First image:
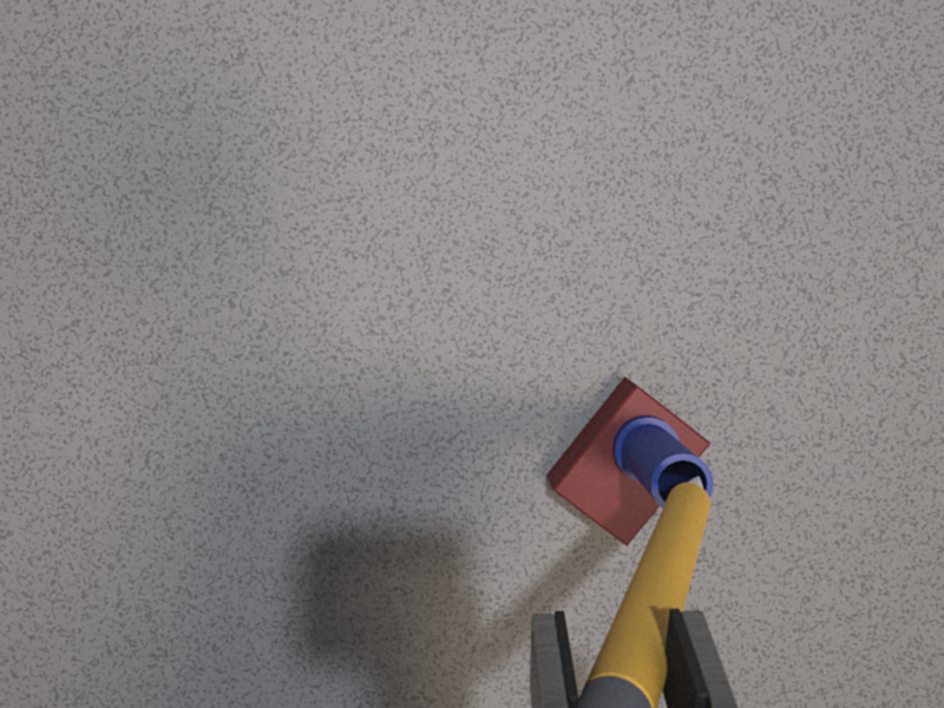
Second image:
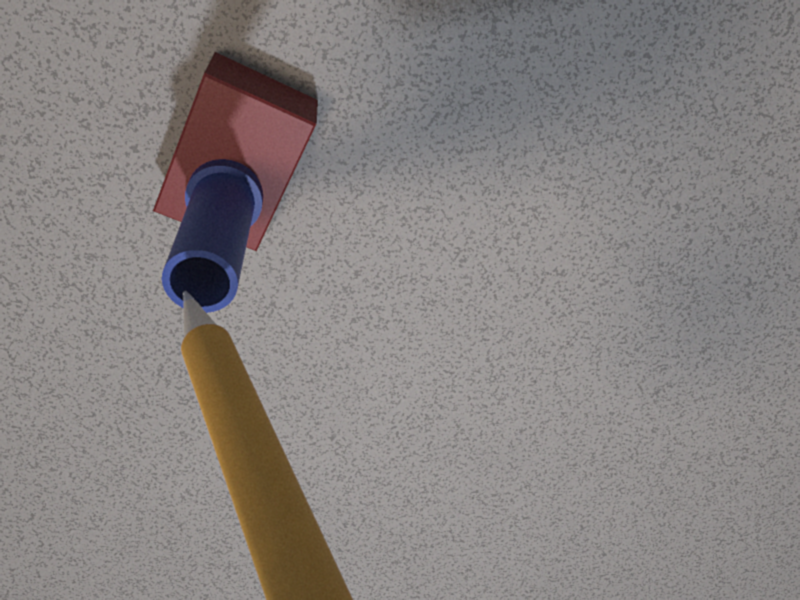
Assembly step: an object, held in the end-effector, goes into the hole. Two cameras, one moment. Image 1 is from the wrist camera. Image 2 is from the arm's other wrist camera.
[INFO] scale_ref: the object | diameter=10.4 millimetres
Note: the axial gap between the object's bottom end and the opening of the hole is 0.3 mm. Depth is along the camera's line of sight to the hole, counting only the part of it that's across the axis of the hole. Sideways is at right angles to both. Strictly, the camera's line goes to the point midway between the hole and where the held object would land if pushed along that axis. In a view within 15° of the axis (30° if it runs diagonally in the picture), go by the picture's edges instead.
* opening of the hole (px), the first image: (682, 484)
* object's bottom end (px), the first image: (697, 478)
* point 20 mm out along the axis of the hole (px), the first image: (703, 505)
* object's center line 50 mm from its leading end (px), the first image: (677, 534)
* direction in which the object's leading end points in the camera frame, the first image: [0.34, -0.11, 0.94]
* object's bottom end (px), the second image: (185, 293)
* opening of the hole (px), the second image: (200, 282)
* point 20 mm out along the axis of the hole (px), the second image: (185, 333)
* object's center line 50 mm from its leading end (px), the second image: (234, 415)
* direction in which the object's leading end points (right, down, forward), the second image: [-0.41, -0.44, 0.80]
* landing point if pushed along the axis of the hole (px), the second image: (185, 292)
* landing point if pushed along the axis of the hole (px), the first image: (697, 477)
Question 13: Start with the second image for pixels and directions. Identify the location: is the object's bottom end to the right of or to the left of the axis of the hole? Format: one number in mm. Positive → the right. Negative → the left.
-2.4
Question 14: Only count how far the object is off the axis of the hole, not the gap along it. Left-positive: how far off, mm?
2.4 mm
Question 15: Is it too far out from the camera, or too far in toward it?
Too far out from the camera, 3.8 mm.
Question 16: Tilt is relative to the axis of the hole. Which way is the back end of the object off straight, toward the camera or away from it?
Toward the camera, by 12°.
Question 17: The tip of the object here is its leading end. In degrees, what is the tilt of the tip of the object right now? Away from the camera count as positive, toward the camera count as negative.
+12°
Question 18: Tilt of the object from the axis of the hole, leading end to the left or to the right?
left
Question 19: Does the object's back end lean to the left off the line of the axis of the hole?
no
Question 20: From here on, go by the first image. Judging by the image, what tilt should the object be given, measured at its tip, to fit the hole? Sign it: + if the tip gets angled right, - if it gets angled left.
-21°
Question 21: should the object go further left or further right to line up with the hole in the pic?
further left
